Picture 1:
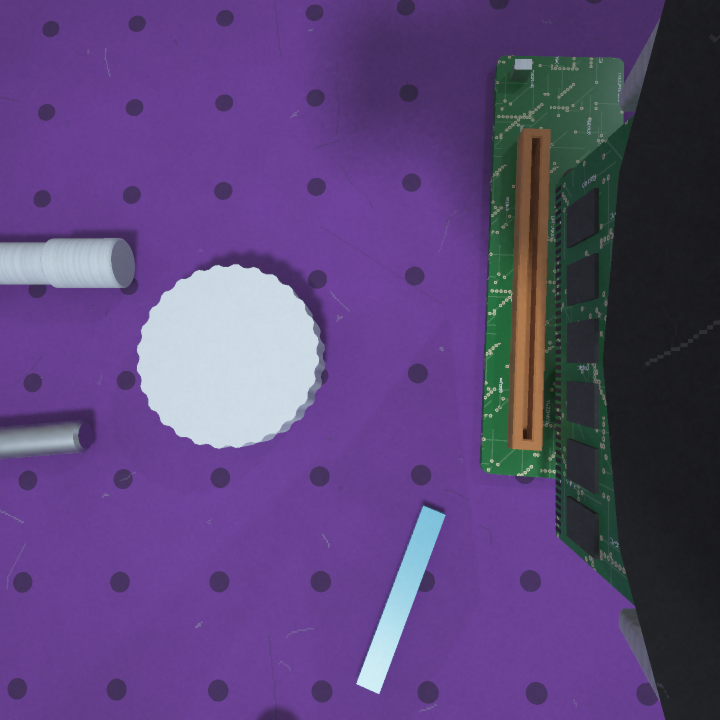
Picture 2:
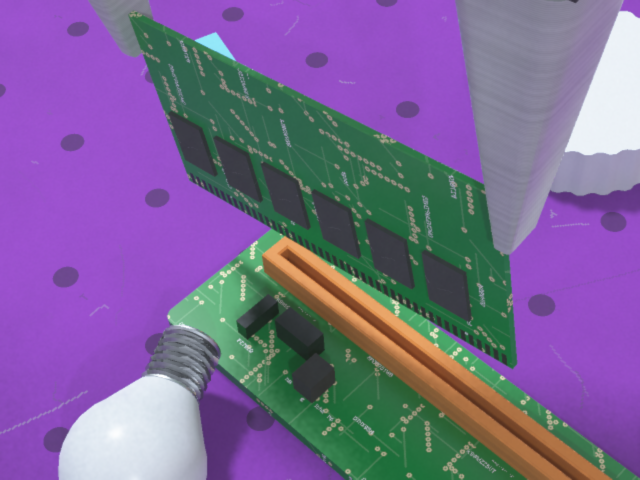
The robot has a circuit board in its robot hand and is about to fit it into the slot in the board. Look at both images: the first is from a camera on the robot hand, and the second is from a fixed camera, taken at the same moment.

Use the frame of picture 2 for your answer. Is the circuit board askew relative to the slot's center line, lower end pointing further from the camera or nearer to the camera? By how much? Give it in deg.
Nearer, 1.5 degrees
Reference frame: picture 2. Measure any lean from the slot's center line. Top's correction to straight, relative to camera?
1.5° toward the camera.
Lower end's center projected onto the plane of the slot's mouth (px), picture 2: (341, 308)
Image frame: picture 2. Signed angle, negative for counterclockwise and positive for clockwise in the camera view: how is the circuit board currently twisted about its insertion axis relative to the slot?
-3.5°
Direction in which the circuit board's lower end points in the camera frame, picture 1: [0.00, 0.00, 1.00]
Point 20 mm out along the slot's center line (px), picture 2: (435, 311)
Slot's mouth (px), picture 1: (532, 283)
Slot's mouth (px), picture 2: (432, 364)
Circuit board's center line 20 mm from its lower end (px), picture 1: (592, 360)
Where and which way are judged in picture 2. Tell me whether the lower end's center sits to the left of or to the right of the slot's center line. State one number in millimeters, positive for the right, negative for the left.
-20.0
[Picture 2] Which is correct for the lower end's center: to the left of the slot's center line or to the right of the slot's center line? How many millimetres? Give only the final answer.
Left, 20.0 mm
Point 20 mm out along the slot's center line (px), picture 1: (553, 263)
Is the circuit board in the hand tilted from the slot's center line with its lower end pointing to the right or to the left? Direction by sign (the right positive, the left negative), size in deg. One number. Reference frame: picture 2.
6.9
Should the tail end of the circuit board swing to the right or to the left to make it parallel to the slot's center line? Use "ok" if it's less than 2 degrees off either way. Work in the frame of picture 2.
Right
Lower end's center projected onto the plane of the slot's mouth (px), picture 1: (539, 366)
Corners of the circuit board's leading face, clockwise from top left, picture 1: (555, 193), (561, 193), (561, 526), (555, 526)
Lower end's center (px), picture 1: (558, 360)
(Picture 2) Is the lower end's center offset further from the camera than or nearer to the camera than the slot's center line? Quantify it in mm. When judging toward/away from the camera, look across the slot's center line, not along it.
Further, 14.8 mm
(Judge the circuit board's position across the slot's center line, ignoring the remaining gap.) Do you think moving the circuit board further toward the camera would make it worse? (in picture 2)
No
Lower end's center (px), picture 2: (338, 264)
